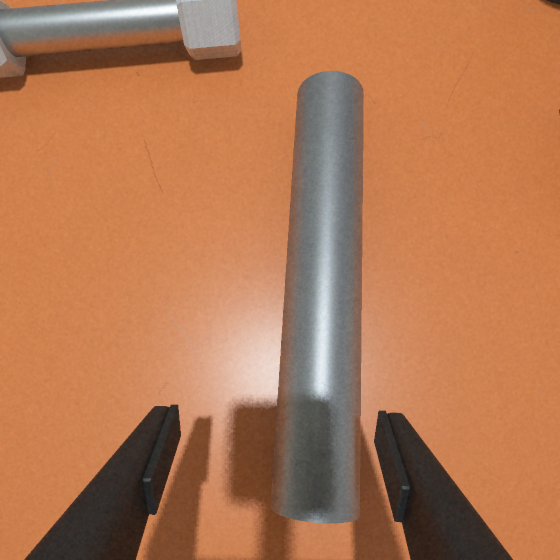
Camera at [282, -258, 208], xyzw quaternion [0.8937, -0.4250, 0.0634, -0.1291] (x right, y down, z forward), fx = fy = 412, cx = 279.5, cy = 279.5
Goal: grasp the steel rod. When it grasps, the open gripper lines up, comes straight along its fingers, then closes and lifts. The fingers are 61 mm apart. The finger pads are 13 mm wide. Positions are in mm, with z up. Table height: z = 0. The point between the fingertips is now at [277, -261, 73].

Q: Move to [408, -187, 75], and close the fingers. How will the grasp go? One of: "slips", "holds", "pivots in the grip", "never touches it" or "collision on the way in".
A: never touches it

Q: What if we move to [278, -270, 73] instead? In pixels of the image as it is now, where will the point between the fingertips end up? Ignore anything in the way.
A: [301, 437]

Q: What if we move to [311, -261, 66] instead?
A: [341, 339]

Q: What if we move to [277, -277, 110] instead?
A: [332, 478]

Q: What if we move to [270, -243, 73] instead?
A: [219, 403]

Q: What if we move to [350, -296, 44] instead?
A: [458, 326]

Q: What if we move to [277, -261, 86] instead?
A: [277, 424]

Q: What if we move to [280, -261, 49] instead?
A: [283, 412]
